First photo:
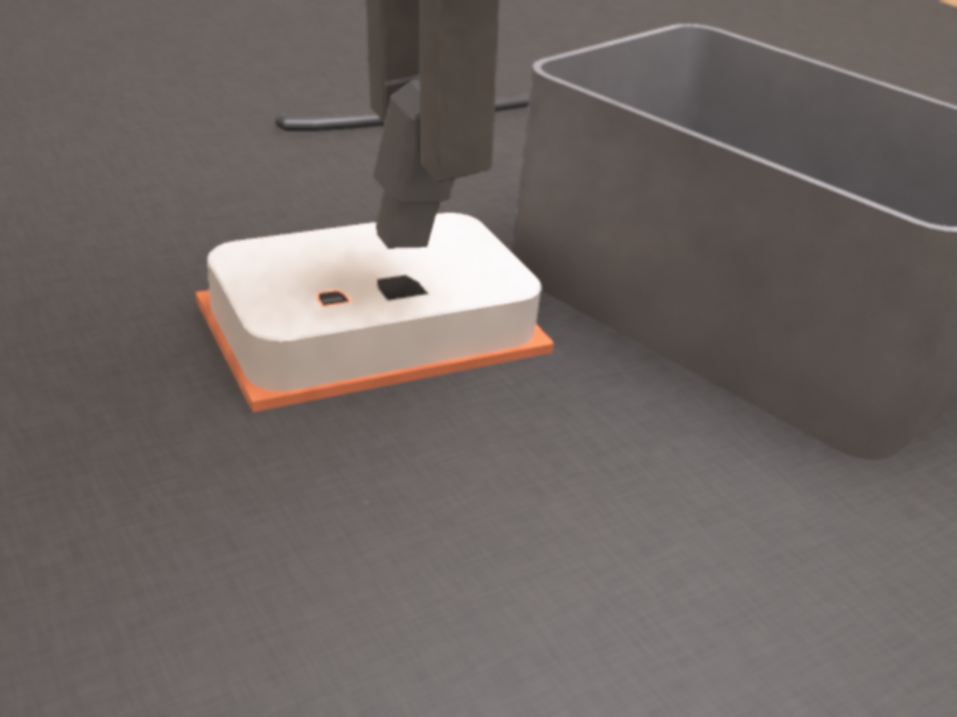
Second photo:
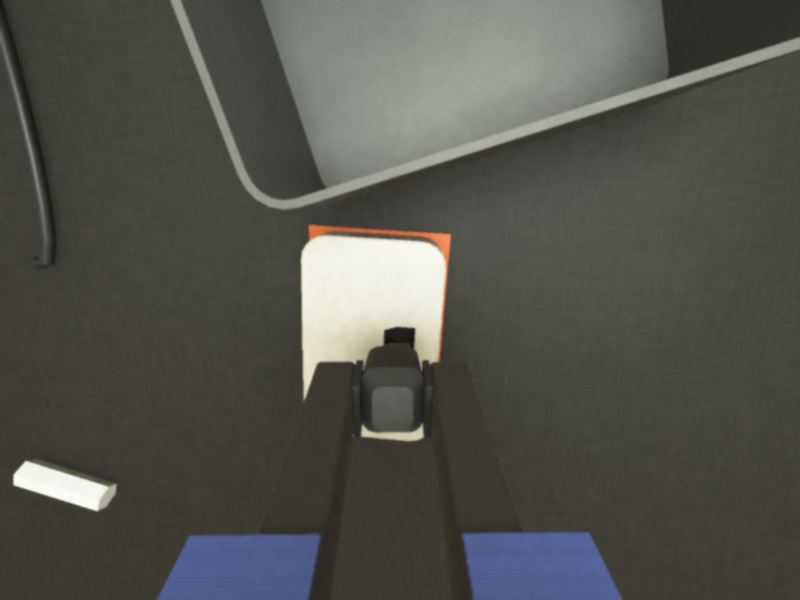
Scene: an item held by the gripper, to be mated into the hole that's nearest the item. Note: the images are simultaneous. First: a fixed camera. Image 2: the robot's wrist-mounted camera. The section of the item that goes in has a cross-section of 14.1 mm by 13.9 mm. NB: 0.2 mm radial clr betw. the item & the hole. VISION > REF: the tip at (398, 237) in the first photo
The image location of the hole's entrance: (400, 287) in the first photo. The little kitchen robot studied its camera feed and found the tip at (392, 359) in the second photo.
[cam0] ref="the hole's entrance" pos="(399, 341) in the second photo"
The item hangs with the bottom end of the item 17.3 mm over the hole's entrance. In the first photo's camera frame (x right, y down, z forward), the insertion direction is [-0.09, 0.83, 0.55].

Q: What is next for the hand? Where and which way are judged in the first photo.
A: Swing the item's tail end 10.1° left, pivoting on its tip. Turn it 2.8° clockwise, as seen from its tail end. Move the item 1.4 mm right and 0.6 mm toward the camera. Then guide it straight in.
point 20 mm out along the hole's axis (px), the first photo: (403, 230)
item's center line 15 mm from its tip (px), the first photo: (409, 194)
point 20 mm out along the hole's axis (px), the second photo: (395, 360)
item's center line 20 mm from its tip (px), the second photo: (392, 375)
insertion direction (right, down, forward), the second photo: [0.07, -0.27, 0.96]
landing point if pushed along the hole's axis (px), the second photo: (396, 343)
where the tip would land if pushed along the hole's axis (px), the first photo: (395, 285)
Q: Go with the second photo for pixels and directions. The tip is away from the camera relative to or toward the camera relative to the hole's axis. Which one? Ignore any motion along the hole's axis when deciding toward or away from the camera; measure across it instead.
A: away
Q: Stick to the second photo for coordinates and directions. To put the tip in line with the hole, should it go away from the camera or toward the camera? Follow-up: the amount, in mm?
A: toward, 1.2 mm
